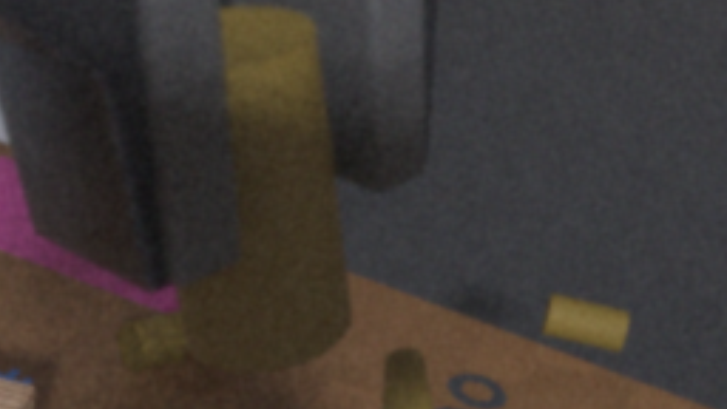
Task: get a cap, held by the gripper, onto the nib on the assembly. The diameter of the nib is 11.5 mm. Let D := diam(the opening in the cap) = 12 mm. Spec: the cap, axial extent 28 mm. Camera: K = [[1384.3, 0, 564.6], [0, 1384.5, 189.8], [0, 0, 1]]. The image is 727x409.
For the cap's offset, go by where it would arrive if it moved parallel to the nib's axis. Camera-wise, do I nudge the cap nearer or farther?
nearer
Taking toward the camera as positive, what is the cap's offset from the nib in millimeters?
-7 mm
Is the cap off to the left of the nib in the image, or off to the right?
It's off to the left.
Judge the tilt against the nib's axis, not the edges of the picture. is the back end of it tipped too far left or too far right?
left
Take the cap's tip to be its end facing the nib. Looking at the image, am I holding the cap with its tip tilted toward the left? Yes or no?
No
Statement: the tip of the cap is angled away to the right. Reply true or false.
true
